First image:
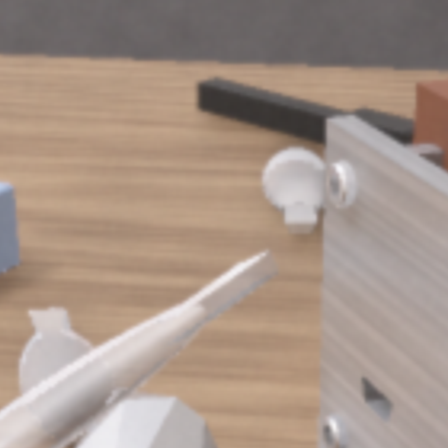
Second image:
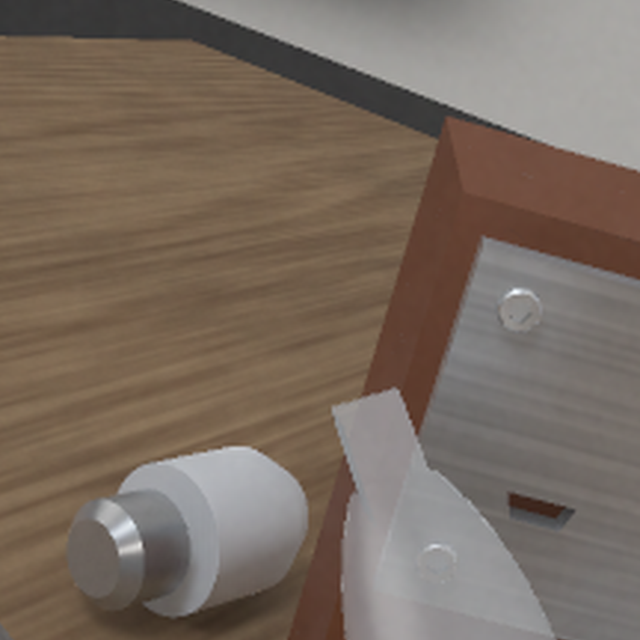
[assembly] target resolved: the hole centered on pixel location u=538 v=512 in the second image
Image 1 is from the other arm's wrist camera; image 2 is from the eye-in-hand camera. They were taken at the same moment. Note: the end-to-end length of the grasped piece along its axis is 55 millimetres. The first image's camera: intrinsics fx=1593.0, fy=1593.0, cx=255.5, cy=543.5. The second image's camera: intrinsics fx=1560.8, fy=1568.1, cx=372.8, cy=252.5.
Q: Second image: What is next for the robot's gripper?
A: Swing the grasped piece's back end 11° left and 23° closer to the camera, pivoting on its tip. Turn it 28° clockwise, as seen from its back end. Move the grasped piece 17 mm right and 16 mm farther from the camera. Then slide it straight in.
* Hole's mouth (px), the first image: (376, 401)
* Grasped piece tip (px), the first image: (262, 266)
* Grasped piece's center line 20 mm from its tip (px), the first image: (134, 356)
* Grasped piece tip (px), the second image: (366, 406)
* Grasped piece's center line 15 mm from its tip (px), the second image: (403, 511)
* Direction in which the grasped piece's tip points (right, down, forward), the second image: [-0.24, -0.59, 0.77]
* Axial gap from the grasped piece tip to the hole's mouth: 4 mm
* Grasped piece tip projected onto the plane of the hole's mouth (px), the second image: (366, 390)
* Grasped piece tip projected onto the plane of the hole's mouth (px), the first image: (296, 261)
